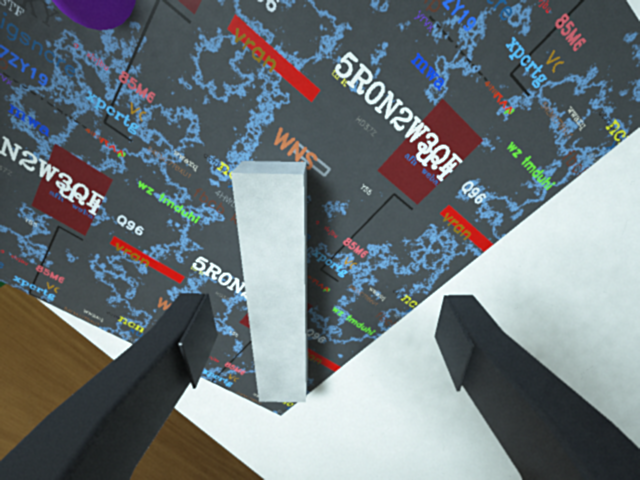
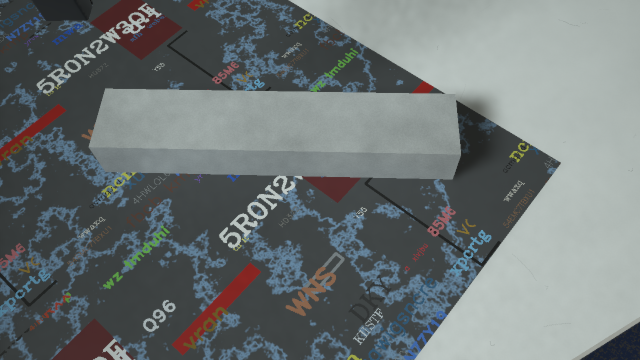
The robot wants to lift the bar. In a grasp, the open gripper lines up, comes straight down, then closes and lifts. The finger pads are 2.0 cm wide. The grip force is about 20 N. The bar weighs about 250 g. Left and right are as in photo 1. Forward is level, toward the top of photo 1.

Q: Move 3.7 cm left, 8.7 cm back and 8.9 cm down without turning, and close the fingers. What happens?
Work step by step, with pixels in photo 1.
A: Open fingertips: (221, 320) and (331, 321)
Their height above the table: 3.6 cm
Way in: clear.
Between the pads: nothing. They close 0.7 cm short of it.
Answer: The fingers miss it, and close on air.
